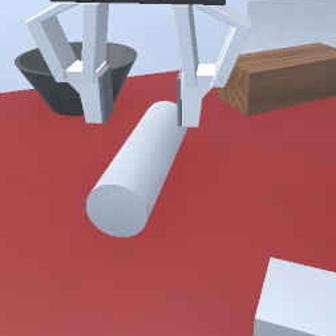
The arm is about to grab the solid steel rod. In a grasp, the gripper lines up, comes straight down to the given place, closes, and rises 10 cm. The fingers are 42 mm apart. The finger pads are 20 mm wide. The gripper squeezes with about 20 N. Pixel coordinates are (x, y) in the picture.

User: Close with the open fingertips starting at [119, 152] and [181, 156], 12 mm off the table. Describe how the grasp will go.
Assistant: It's held firmly, and lifts cleanly.
